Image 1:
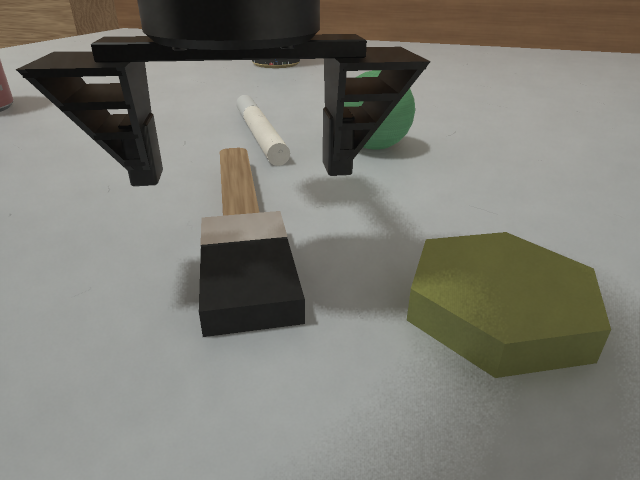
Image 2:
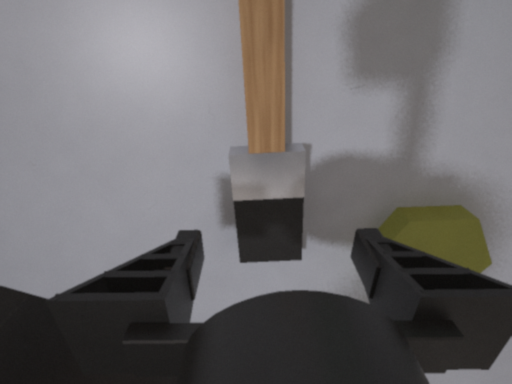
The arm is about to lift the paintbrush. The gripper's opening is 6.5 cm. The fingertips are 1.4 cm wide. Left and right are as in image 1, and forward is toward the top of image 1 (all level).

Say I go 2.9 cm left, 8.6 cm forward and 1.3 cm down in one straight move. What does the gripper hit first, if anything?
Nothing
